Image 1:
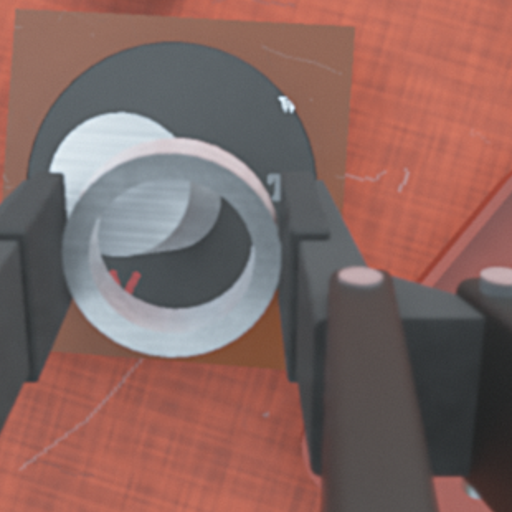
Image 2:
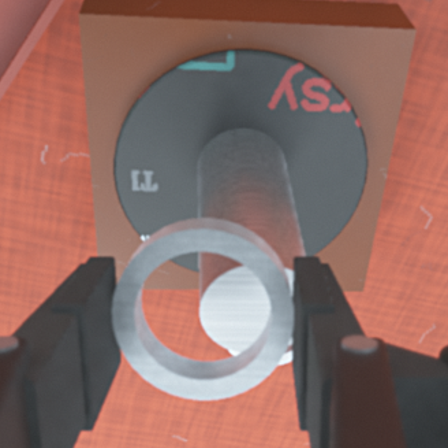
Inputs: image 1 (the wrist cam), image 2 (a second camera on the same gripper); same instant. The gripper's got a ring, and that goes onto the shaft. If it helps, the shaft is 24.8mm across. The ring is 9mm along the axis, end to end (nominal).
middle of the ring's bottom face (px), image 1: x=175, y=238
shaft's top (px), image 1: x=119, y=184
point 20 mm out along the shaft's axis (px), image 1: x=92, y=177
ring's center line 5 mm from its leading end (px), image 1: x=173, y=249
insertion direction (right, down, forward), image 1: [0.07, 0.01, 1.00]
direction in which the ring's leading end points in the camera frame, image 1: [0.00, -0.33, 0.94]
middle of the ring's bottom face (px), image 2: x=206, y=301
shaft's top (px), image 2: x=257, y=311
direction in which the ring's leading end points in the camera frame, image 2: [0.00, -0.33, 0.94]
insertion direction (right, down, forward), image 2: [-0.07, -0.62, 0.78]
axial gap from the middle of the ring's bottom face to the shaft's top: 7.5 mm
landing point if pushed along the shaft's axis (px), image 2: x=205, y=278
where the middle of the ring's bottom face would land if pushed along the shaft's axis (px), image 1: x=181, y=238

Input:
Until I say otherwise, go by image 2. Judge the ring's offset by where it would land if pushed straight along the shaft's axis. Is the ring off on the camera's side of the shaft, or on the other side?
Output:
the camera's side

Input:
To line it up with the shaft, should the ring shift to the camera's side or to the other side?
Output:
the other side

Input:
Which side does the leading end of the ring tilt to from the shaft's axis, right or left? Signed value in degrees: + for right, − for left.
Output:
3

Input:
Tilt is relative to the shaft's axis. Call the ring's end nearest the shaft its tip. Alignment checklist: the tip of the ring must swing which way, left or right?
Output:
left

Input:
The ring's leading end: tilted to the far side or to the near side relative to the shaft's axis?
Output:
far side
